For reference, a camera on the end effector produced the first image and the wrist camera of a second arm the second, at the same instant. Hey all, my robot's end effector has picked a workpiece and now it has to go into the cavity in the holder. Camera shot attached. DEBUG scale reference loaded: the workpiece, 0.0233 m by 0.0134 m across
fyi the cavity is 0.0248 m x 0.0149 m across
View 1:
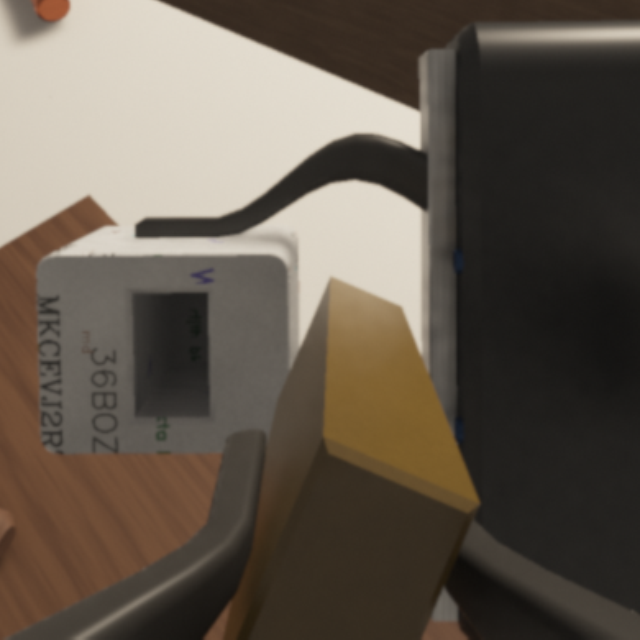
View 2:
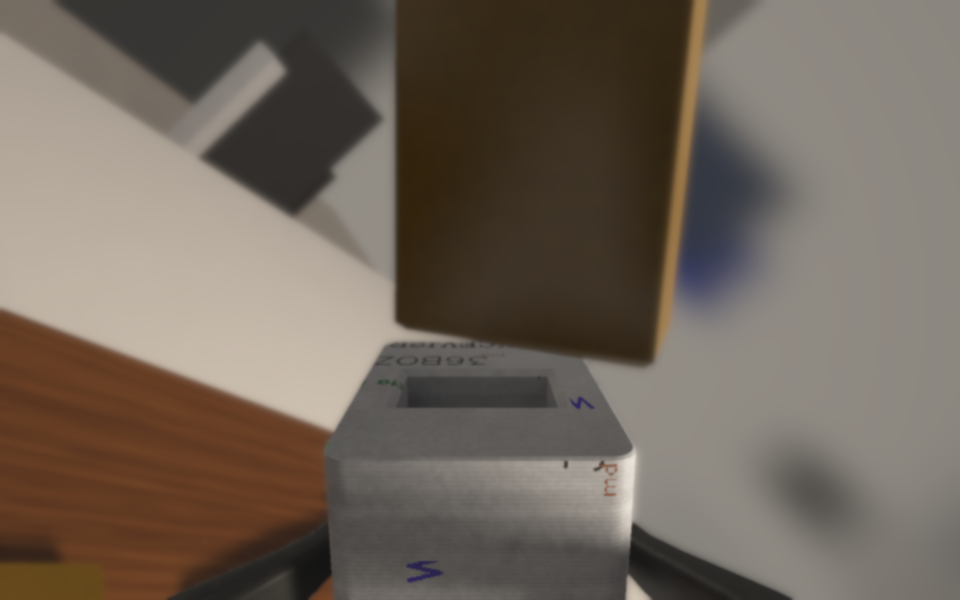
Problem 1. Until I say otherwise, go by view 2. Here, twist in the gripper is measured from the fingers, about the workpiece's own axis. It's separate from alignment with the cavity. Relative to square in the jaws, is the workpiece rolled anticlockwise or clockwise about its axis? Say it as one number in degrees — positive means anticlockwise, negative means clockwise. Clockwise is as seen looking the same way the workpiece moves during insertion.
-24
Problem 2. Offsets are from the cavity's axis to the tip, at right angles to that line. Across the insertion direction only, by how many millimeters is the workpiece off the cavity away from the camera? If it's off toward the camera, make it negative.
-32.8 mm
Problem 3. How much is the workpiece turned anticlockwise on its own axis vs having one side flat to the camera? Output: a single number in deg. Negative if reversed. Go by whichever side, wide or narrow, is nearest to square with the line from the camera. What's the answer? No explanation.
-17
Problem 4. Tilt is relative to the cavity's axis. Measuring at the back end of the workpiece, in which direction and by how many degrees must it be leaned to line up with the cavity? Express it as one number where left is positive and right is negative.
+2°
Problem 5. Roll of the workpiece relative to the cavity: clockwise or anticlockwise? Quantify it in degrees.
24° clockwise
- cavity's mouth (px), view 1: (170, 356)
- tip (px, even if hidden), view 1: (339, 351)
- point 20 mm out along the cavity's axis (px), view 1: (148, 388)
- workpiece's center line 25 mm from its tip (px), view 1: (340, 392)
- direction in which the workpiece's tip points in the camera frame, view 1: [0.01, -0.01, 1.00]
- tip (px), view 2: (535, 331)
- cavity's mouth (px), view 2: (477, 386)
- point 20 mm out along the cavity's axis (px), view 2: (477, 264)
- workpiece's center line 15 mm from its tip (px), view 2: (545, 171)
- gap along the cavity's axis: 18.6 mm
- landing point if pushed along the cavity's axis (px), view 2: (531, 504)
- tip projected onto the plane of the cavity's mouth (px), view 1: (339, 325)
